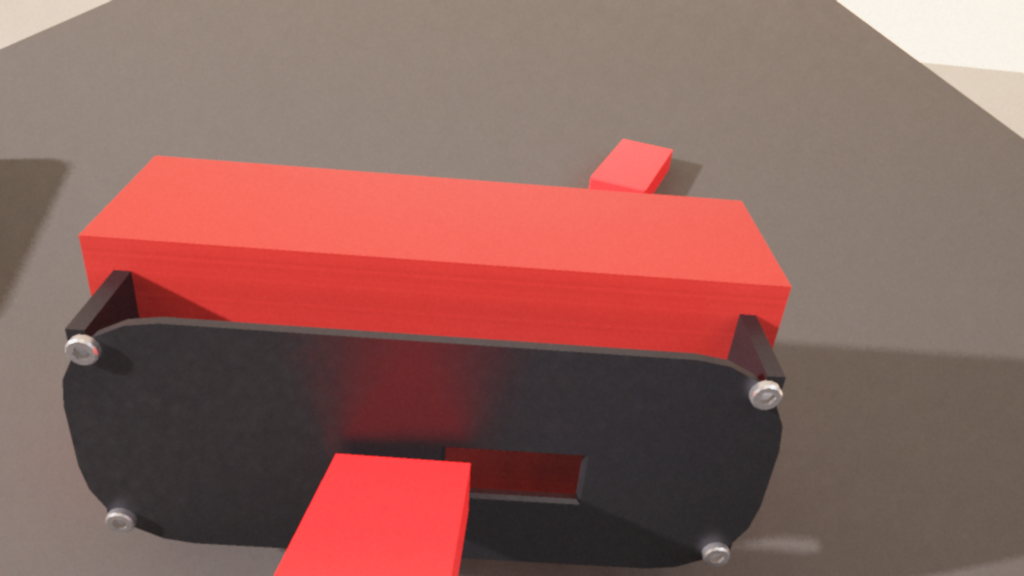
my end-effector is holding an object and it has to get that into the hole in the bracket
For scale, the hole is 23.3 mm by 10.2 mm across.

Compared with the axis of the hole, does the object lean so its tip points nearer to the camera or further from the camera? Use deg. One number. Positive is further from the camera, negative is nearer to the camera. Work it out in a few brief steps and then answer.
If it were straight, the object would be seen about 45° from end-on
It's seen about 31° from end-on
Its tail end leans 45 - 31 = 14° nearer to the camera, so its tip points further from the camera
=> +14

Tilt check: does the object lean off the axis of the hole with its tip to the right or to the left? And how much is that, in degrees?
4° right

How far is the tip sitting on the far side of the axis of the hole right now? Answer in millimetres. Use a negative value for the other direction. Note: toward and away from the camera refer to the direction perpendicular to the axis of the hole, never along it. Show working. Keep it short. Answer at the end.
Tip at (403, 480), hole at (512, 476)
Gap along the axis ≈ 3.1 mm
Pushed straight in, it lands at (405, 467)
Its miss has a component of 2.4 px nearer to the camera
Scale that way ≈ 4.35 px/mm
Offset = 2.4 / 4.35 = 0.6 mm
=> -0.6

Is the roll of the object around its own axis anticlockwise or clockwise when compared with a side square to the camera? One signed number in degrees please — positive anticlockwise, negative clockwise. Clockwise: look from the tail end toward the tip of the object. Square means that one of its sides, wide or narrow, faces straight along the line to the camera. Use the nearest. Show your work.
Across its tip, its midline runs from (340, 476) to (465, 485)
Square to the camera, that would run from (342, 462) to (463, 499)
So it's rolled about 15° anticlockwise
=> +15

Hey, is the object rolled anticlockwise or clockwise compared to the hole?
Anticlockwise

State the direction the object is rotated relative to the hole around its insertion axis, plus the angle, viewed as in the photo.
counterclockwise, 2°

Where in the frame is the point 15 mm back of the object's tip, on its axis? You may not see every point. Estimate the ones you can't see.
(386, 532)

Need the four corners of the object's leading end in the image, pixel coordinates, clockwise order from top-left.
(340, 455), (466, 464), (464, 505), (340, 496)

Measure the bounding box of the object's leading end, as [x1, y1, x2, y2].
[340, 455, 466, 505]

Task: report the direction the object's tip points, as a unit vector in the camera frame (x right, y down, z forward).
[0.04, -0.28, 0.96]

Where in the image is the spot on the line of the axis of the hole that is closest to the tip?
(512, 489)

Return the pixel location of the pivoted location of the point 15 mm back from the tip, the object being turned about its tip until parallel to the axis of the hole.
(392, 552)
